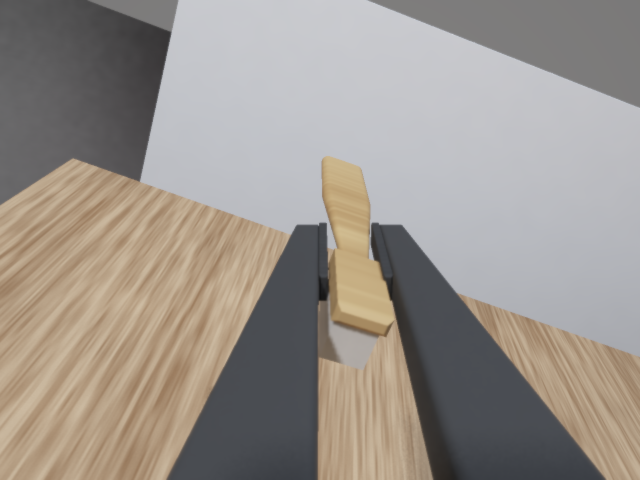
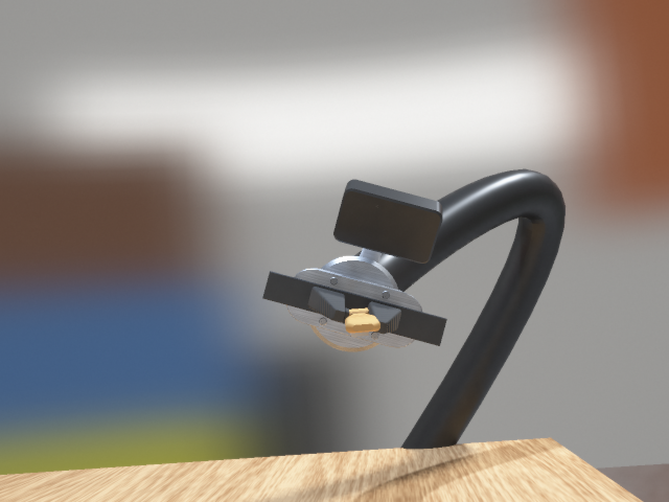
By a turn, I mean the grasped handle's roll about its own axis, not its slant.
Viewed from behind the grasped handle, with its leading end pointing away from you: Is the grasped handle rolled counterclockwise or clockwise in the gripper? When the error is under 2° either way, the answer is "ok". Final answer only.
Clockwise
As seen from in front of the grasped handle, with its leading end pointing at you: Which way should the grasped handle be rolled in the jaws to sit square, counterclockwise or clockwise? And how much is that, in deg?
Clockwise, 20°
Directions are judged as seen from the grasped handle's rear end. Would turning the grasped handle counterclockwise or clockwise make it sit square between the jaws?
Counterclockwise
